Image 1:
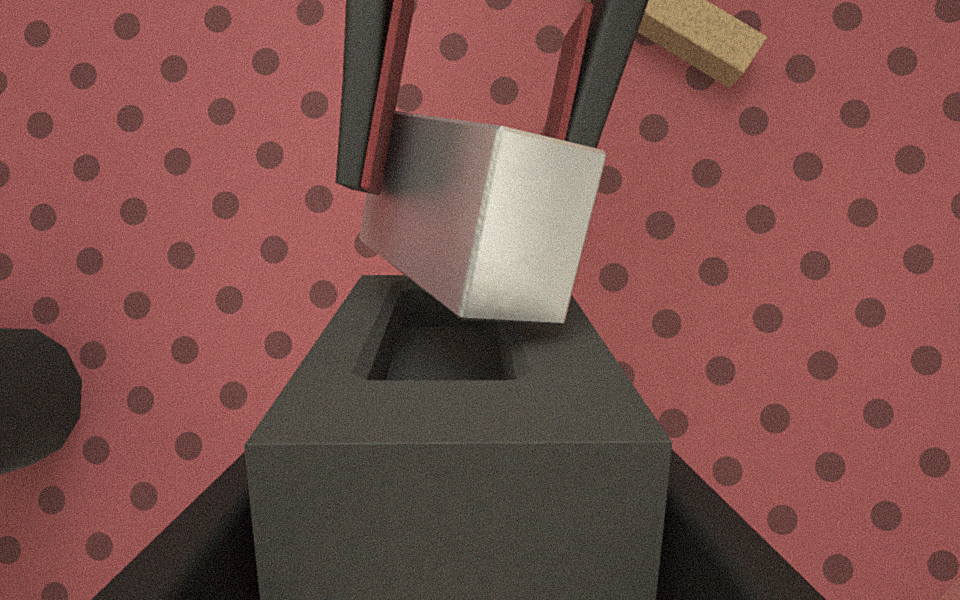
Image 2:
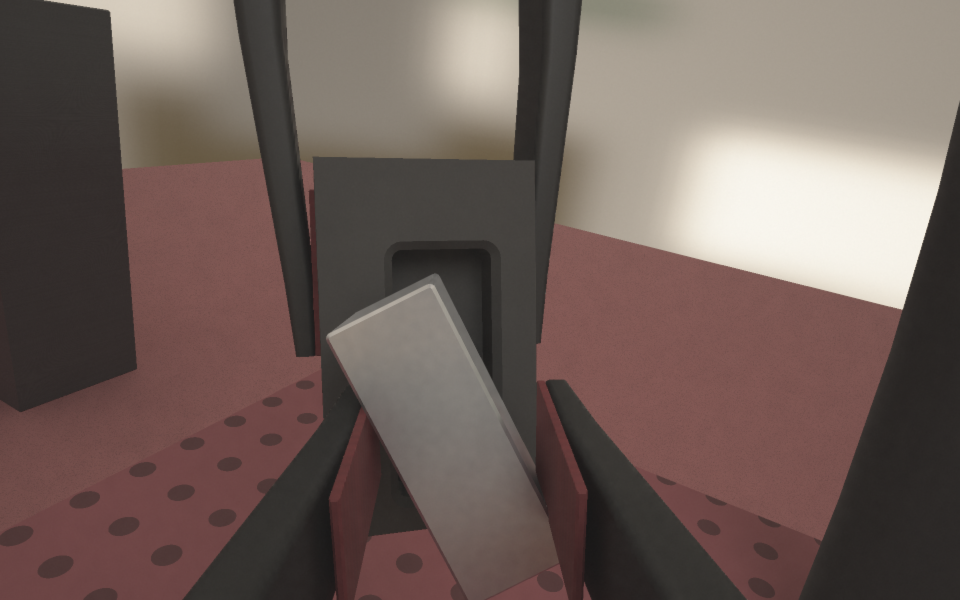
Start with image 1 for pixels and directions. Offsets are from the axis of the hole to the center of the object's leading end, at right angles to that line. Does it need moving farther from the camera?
No.
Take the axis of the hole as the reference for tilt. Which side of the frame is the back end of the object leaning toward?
Right
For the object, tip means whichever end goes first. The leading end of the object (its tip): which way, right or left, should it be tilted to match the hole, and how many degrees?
Right, 11.3°
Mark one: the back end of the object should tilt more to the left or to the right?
left
